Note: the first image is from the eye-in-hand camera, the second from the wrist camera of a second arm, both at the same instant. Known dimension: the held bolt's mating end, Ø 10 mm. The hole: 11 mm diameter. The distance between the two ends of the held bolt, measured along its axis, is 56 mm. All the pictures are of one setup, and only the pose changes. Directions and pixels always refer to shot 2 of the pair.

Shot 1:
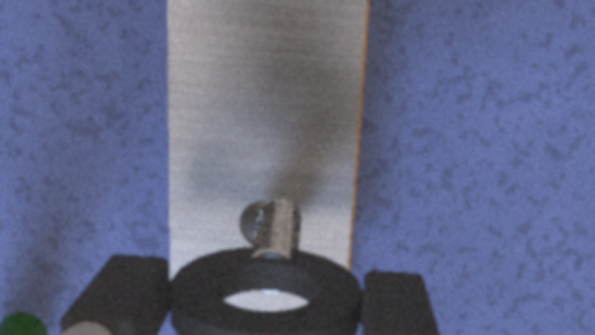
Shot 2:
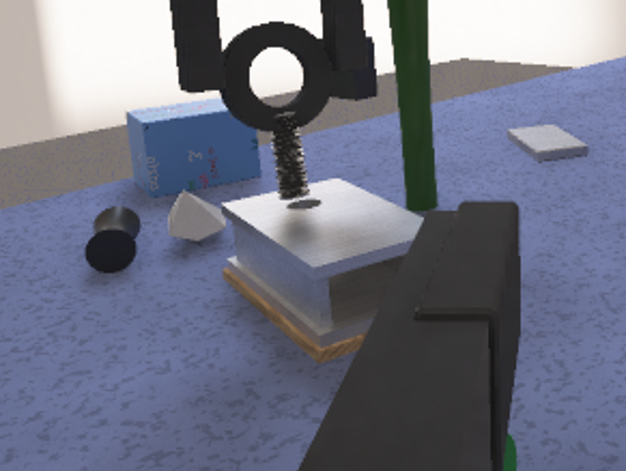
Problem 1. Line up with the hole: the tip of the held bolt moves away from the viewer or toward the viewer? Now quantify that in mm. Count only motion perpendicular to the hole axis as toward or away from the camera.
Away, 3.8 mm
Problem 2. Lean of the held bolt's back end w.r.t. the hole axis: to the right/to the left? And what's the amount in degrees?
Left, 3°
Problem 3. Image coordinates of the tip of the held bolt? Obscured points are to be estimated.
[294, 196]
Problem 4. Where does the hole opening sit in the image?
[304, 204]

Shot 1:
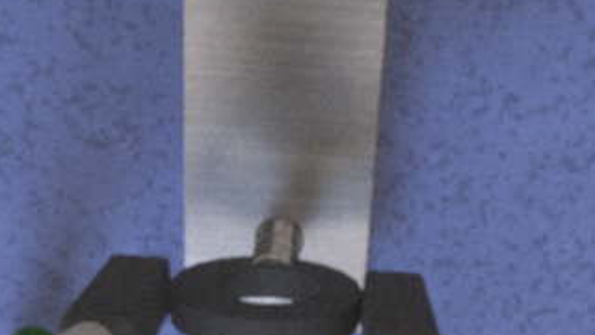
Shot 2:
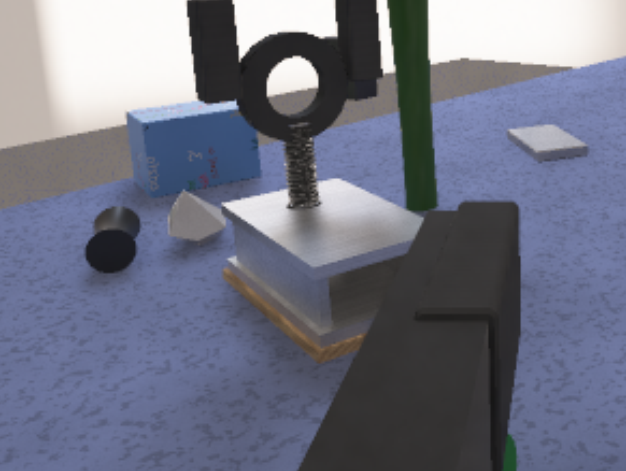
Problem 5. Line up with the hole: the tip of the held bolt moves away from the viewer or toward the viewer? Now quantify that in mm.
0.0 mm
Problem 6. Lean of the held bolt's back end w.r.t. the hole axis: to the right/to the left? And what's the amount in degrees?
0°
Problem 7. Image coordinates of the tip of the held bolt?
[304, 203]
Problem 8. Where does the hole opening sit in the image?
[304, 204]
